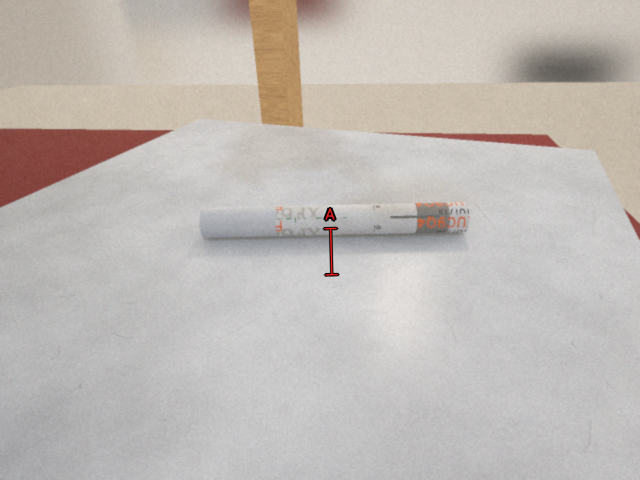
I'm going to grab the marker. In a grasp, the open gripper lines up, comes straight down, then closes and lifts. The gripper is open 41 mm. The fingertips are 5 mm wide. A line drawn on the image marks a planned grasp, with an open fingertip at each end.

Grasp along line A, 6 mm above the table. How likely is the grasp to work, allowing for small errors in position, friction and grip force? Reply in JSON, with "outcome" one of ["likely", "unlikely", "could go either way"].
{"outcome": "unlikely"}

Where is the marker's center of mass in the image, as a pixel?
[332, 220]
